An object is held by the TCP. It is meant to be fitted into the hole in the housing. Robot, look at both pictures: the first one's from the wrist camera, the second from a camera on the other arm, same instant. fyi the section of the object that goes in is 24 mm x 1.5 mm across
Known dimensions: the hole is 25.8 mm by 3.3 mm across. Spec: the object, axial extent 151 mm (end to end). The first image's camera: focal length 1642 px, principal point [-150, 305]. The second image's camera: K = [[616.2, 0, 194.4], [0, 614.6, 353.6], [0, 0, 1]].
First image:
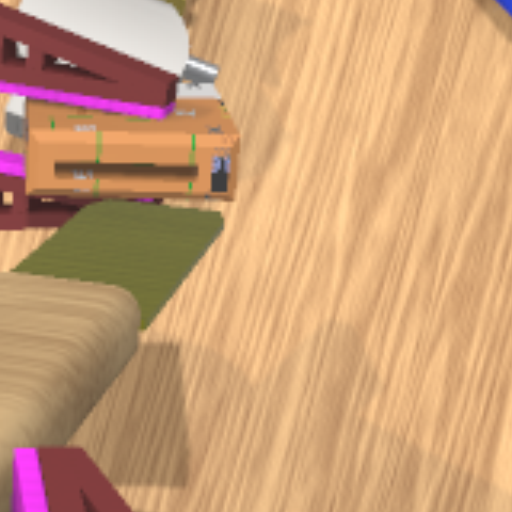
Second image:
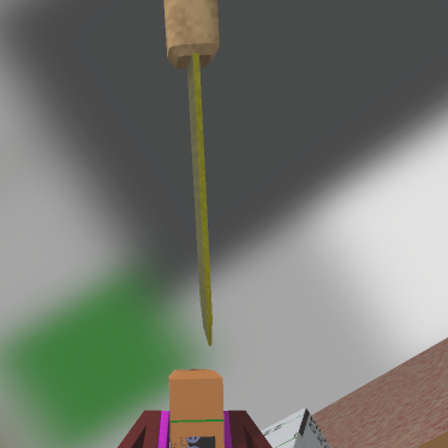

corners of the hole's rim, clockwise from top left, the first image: [54, 161], [198, 165], [197, 182], [53, 178]
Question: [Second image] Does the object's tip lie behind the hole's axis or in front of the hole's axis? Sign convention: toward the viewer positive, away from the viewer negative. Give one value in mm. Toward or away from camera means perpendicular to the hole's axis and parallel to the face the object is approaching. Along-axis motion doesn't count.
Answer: -6.5
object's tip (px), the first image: [163, 207]
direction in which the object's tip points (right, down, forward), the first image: [0.38, -0.27, 0.88]
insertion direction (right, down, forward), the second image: [0.02, 1.00, -0.01]
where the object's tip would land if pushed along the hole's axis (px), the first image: [159, 192]
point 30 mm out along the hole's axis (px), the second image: [193, 256]
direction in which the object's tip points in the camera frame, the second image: [0.06, 0.96, 0.29]
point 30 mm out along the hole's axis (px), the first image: [138, 221]
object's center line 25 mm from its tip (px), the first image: [131, 240]
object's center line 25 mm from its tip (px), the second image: [202, 244]
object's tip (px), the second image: [207, 336]
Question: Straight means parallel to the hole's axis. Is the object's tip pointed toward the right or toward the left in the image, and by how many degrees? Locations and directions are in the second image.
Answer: Toward the right, 2°
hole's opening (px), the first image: [125, 171]
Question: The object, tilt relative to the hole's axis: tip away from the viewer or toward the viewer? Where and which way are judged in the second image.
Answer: away
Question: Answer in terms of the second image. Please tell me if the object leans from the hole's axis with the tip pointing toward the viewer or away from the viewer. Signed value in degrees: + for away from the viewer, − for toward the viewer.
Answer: 17
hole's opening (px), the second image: [195, 370]
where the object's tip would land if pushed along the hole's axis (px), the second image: [207, 369]
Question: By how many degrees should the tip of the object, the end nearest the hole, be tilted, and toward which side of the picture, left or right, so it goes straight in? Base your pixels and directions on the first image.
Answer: 15° to the left
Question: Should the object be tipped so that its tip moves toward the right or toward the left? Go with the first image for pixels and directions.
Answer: Its tip should move toward the left.
